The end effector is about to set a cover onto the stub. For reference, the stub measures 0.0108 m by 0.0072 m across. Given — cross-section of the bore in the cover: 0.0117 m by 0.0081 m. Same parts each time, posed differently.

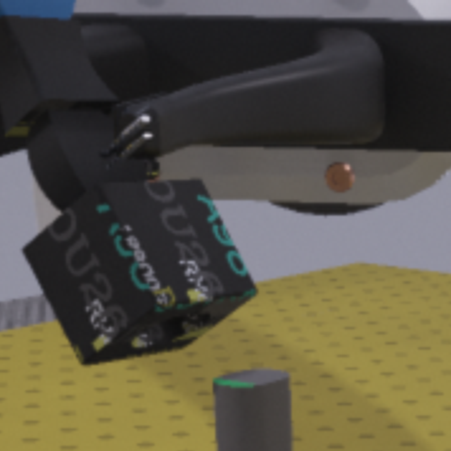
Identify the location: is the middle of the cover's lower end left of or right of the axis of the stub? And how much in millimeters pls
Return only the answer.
Left, 9.4 mm

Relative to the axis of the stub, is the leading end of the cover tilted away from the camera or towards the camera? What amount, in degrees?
Towards, 25 degrees

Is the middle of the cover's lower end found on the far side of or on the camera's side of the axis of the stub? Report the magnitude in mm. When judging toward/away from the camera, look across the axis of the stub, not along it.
Far side, 4.4 mm

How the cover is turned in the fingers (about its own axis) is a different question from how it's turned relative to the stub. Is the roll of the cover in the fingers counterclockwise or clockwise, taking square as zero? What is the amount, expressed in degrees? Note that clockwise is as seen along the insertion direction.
Clockwise, 27 degrees
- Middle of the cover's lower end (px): (171, 329)
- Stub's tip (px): (251, 377)
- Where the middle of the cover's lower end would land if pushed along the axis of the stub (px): (174, 370)

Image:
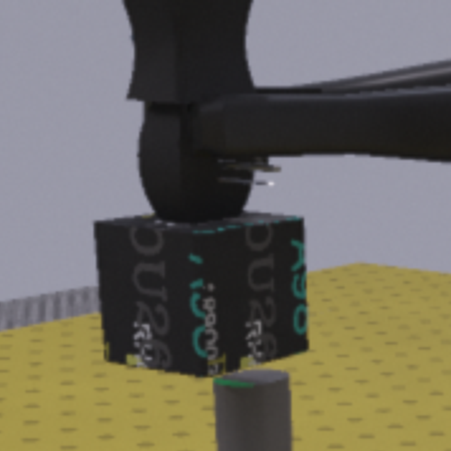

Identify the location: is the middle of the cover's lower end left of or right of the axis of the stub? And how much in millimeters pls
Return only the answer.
Left, 5.0 mm

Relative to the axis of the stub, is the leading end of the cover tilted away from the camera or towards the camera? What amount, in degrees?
0 degrees

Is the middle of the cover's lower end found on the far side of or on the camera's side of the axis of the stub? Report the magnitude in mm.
Camera's side, 7.7 mm

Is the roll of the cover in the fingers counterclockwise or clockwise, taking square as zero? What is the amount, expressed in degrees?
Counterclockwise, 27 degrees
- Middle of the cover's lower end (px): (208, 356)
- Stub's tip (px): (251, 377)
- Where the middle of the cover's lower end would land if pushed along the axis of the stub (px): (210, 391)

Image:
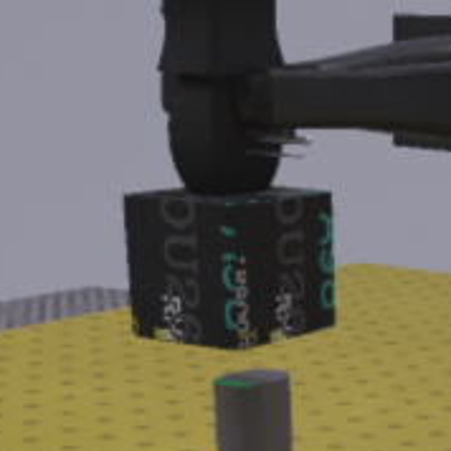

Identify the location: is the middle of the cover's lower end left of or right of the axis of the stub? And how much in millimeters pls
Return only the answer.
Left, 1.6 mm

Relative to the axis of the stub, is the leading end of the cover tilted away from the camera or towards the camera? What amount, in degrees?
0 degrees

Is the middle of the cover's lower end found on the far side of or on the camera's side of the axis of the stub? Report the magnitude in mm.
Camera's side, 7.6 mm

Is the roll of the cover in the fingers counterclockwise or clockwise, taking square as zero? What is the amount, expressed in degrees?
Counterclockwise, 11 degrees
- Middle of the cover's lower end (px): (236, 331)
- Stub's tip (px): (251, 377)
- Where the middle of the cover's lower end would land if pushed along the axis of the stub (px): (239, 390)

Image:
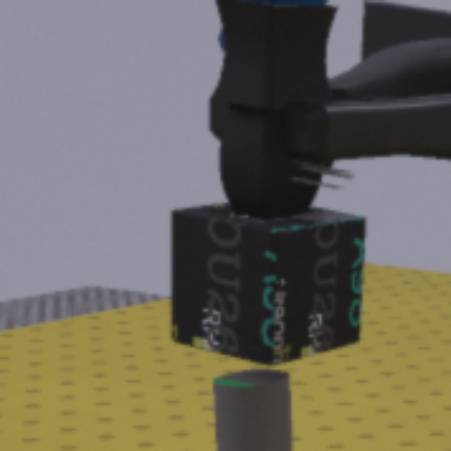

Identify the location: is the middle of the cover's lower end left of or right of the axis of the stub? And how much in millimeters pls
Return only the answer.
Right, 2.1 mm

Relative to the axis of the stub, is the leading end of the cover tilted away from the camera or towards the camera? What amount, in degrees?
Away, 3 degrees

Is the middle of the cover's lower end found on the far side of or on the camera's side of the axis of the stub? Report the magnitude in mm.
Far side, 4.5 mm

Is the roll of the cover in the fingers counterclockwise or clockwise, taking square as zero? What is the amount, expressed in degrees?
Counterclockwise, 6 degrees
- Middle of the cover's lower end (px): (267, 342)
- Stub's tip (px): (251, 377)
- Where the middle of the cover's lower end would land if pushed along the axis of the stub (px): (268, 369)

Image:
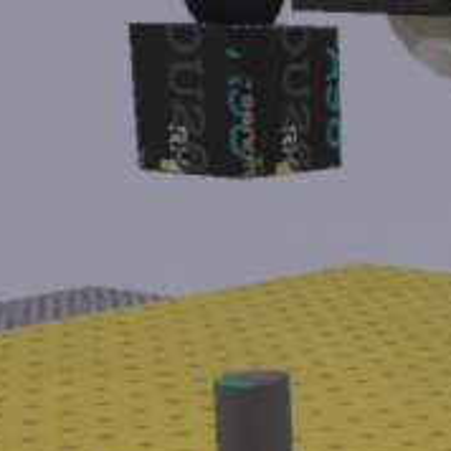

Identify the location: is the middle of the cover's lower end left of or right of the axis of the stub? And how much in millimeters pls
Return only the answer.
0.0 mm

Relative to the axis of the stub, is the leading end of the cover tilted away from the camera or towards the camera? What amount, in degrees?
0 degrees

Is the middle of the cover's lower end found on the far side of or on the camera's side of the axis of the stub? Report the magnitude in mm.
0.0 mm
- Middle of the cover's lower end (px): (242, 168)
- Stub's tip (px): (251, 377)
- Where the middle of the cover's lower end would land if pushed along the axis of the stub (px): (251, 377)

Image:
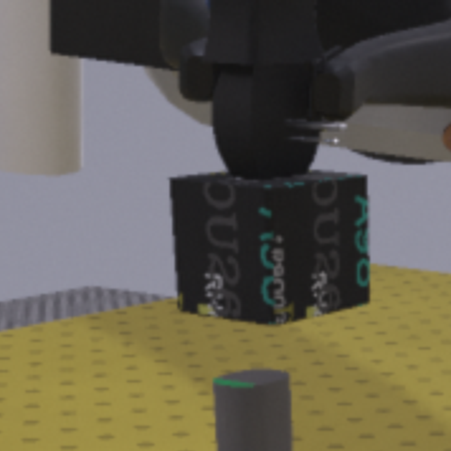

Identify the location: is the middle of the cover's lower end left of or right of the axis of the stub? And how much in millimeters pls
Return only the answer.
Right, 3.3 mm

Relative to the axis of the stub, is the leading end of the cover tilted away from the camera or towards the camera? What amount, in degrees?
0 degrees

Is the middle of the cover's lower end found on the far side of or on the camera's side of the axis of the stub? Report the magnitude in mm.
Far side, 4.3 mm

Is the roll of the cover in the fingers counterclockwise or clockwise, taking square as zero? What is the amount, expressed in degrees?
Clockwise, 29 degrees
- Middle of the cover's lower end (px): (275, 307)
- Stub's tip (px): (251, 377)
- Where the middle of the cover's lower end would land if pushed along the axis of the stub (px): (278, 369)

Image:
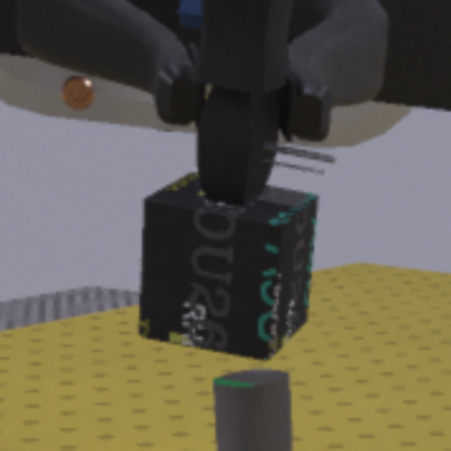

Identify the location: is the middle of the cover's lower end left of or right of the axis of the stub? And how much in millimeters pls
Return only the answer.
Left, 2.8 mm

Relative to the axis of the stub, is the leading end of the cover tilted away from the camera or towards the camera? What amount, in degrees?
Away, 6 degrees

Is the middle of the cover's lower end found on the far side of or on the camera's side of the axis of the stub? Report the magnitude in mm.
Camera's side, 2.9 mm

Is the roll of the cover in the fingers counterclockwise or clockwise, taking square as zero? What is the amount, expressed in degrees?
Clockwise, 21 degrees
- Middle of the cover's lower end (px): (225, 329)
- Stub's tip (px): (251, 377)
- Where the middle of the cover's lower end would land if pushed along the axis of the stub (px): (228, 382)

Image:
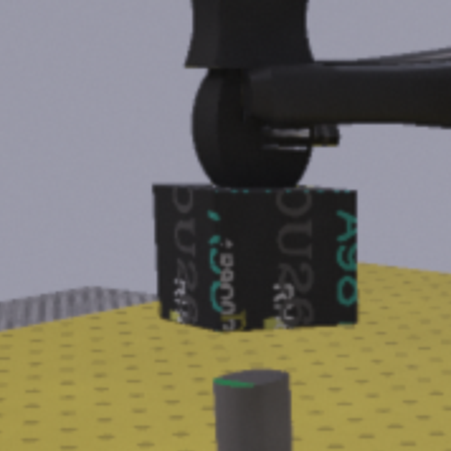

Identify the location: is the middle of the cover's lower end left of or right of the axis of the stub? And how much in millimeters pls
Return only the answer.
Right, 1.1 mm

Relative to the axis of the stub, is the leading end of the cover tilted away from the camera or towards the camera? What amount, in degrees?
Towards, 4 degrees

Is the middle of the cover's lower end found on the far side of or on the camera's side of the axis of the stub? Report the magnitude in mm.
Camera's side, 0.9 mm

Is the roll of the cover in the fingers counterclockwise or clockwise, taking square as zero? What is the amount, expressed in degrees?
Counterclockwise, 11 degrees
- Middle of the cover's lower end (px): (258, 321)
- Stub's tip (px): (251, 377)
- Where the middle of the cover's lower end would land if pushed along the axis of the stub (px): (261, 378)
